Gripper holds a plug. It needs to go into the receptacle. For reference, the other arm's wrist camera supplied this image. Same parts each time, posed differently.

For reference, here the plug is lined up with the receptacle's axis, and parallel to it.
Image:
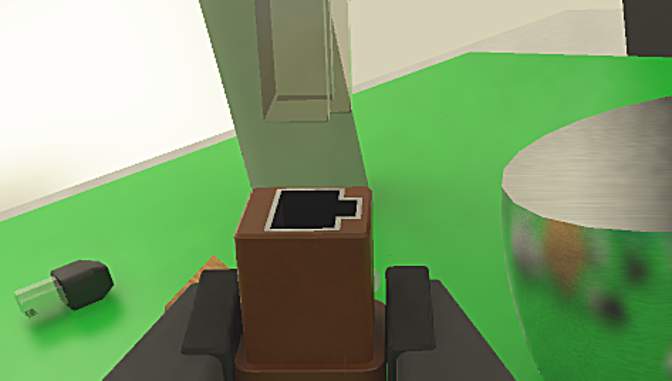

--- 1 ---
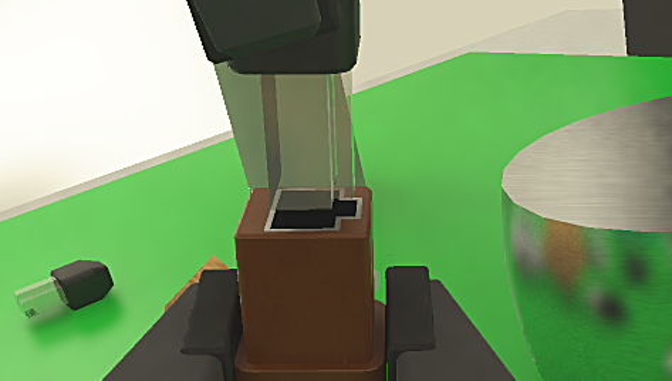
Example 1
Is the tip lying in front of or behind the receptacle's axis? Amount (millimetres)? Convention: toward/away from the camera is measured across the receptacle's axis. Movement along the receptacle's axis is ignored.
0 mm

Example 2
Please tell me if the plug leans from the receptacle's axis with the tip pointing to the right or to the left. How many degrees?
0°

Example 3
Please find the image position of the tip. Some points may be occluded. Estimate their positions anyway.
[305, 192]

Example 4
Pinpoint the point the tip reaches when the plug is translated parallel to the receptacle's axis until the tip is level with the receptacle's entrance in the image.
[306, 208]

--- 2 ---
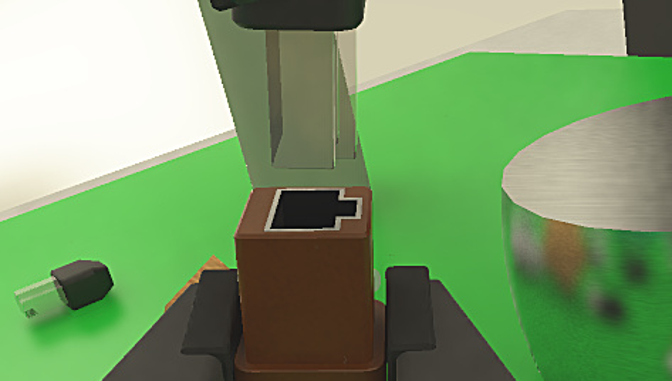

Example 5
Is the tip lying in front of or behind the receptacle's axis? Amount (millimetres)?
Behind, 1 mm

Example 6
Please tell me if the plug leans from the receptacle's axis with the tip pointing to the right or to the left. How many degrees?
Left, 1°

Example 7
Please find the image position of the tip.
[307, 151]

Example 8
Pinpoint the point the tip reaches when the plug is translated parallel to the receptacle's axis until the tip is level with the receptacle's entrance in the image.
[310, 204]

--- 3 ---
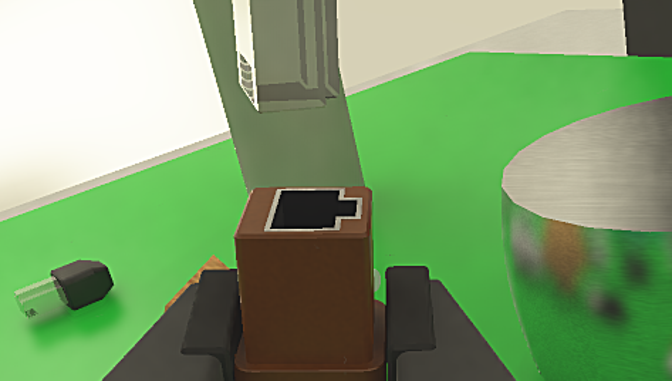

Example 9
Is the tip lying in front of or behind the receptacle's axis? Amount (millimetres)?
In front, 5 mm

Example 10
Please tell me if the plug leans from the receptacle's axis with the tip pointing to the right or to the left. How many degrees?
0°

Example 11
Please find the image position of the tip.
[281, 96]

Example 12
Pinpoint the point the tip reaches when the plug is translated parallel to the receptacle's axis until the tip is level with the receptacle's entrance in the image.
[289, 227]

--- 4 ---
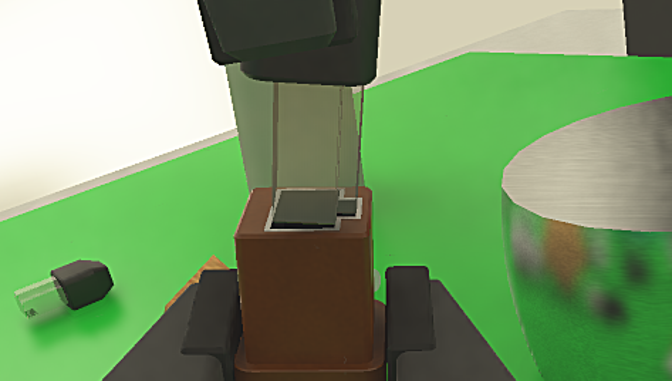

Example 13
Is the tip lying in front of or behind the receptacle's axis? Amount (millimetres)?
In front, 5 mm

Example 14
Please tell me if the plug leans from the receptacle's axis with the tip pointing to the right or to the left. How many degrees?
Left, 5°

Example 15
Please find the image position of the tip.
[305, 204]

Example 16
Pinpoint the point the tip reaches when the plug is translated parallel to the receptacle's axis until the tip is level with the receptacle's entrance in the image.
[306, 224]

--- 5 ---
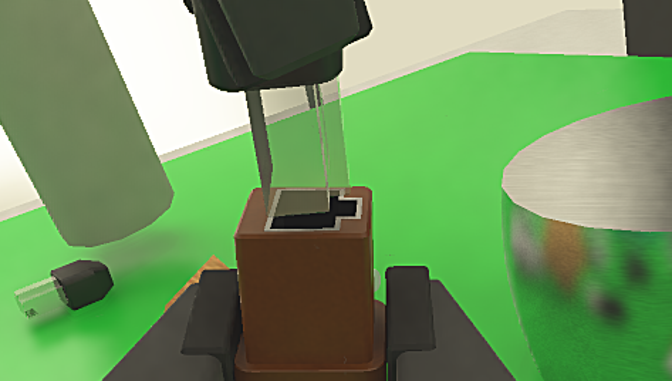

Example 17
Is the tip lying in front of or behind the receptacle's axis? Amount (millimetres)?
In front, 2 mm

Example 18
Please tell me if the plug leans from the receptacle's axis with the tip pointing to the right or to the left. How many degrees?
Right, 5°

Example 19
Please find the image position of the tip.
[300, 189]

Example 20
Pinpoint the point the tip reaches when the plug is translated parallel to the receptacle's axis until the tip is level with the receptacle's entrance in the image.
[301, 216]

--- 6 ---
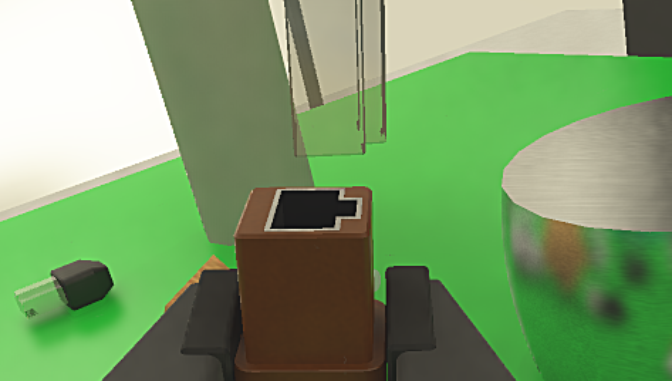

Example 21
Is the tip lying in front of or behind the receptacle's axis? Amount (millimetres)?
In front, 11 mm

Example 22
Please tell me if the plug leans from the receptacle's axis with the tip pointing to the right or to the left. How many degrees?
0°

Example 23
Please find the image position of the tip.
[328, 138]

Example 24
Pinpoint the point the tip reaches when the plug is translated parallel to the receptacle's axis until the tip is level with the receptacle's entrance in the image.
[332, 246]
